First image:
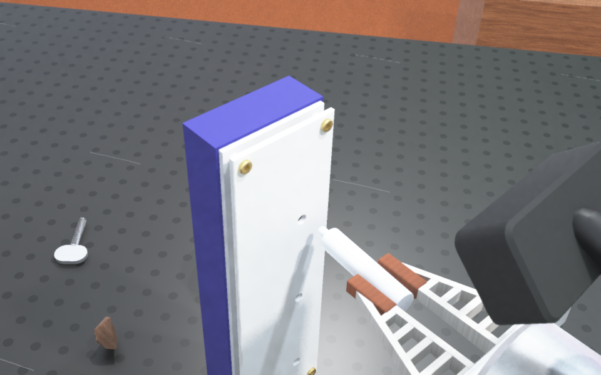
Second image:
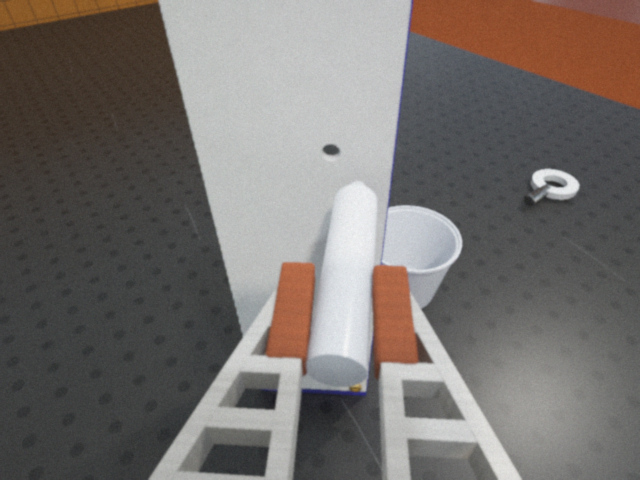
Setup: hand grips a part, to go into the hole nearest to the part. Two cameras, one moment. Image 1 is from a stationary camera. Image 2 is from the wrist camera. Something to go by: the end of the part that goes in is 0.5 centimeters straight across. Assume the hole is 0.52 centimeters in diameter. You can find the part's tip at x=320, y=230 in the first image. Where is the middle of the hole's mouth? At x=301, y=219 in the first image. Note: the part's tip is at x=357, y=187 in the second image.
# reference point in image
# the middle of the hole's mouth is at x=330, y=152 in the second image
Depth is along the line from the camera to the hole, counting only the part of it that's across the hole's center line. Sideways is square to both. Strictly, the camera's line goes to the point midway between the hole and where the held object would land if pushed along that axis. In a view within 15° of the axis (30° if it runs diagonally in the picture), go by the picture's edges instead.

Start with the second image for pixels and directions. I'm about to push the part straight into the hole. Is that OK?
Not yet. Swing the part's rear end 4° right, pivoting on its tip. Shift the part 8.0 mm left and 8.0 mm towards the camera. Then guide it straight in.
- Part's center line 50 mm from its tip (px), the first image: x=390, y=292
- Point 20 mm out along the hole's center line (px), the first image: x=330, y=241
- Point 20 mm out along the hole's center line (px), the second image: x=327, y=194
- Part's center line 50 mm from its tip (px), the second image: x=340, y=331
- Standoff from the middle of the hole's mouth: 5.2 mm
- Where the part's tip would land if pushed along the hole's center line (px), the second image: x=357, y=176
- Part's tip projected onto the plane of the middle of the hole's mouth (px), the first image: x=313, y=224
